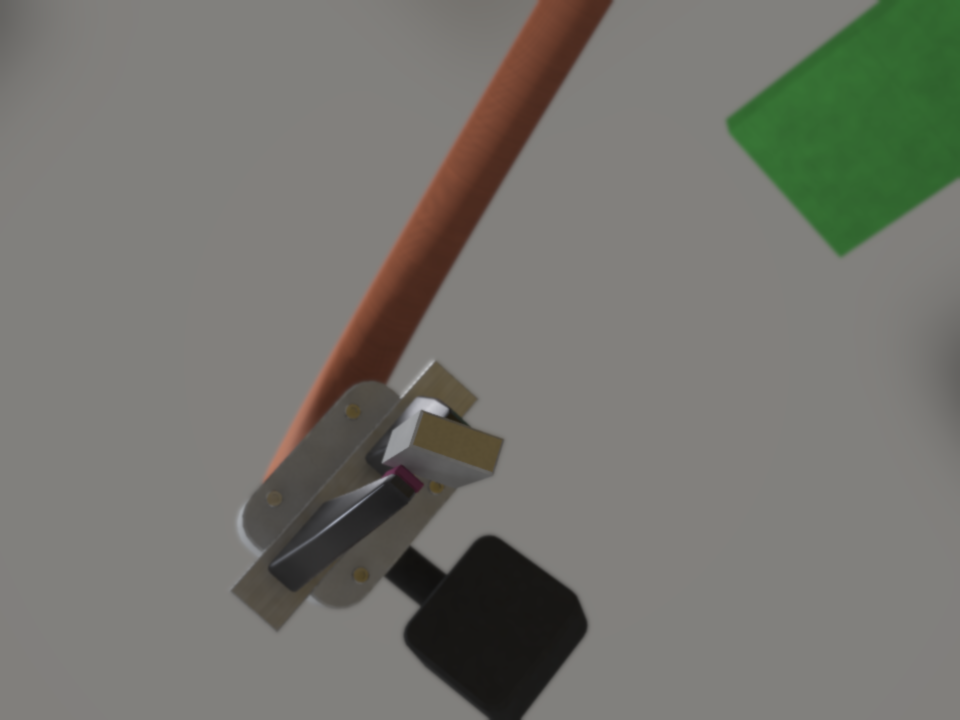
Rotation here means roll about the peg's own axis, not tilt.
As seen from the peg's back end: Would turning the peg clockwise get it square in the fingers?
no

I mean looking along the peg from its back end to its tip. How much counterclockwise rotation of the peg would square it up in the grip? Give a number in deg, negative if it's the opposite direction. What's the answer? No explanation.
23

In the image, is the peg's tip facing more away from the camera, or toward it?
toward
